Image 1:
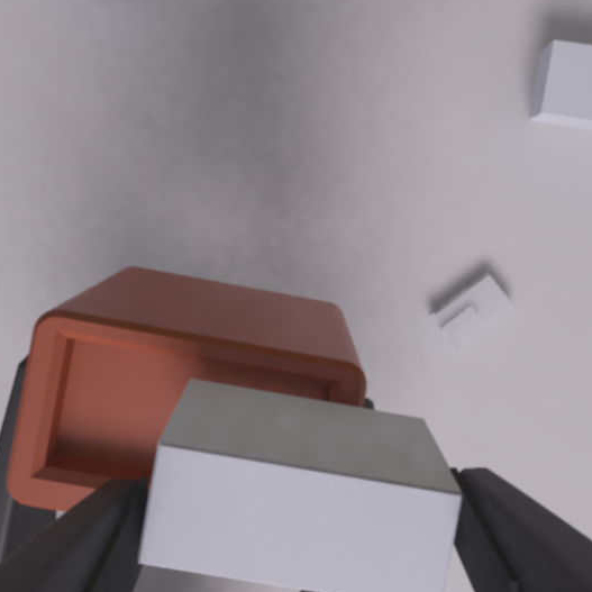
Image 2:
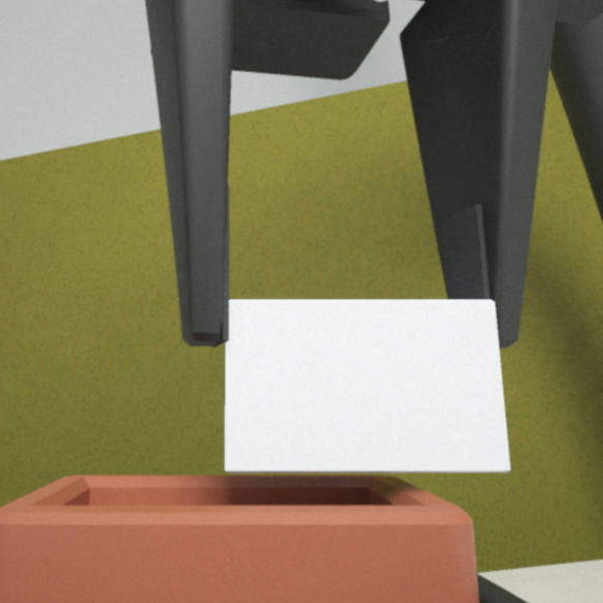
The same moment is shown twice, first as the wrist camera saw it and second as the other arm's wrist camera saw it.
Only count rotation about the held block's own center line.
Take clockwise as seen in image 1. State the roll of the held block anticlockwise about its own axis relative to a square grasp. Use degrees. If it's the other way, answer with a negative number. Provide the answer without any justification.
-11
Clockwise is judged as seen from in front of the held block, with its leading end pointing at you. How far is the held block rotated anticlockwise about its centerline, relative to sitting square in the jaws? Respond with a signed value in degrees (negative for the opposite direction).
11
